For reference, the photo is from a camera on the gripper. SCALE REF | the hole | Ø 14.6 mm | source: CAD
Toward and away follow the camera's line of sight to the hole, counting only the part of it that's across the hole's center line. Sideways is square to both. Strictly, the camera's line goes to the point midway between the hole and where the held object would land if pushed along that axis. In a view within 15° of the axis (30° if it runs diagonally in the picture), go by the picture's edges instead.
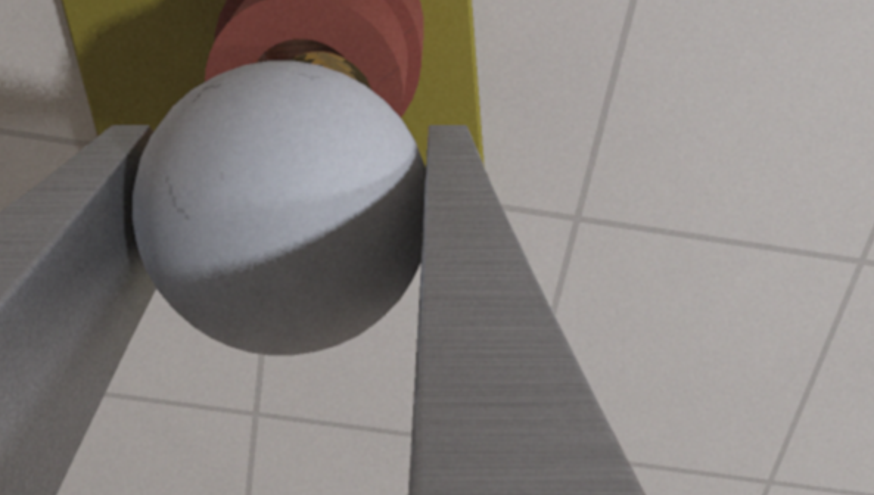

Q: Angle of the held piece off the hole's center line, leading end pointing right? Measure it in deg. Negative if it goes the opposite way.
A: 0
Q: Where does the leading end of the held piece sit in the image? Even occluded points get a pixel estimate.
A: x=321, y=101
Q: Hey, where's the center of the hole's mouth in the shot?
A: x=304, y=93
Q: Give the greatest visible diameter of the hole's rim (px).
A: 113 px
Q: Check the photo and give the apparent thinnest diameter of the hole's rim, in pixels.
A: 103 px
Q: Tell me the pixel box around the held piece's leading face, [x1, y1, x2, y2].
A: [269, 50, 373, 149]
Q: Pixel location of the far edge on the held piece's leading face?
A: x=305, y=145
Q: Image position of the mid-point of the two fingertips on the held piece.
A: x=296, y=189
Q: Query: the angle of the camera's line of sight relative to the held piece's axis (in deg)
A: 21 degrees
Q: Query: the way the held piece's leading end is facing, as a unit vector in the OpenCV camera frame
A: [0.00, -0.46, 0.89]
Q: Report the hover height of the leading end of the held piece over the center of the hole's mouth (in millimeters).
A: 3.0 mm
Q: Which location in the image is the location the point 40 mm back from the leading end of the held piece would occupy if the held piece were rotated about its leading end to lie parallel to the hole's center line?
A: x=271, y=250
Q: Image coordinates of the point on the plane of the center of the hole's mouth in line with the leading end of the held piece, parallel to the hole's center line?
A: x=324, y=93
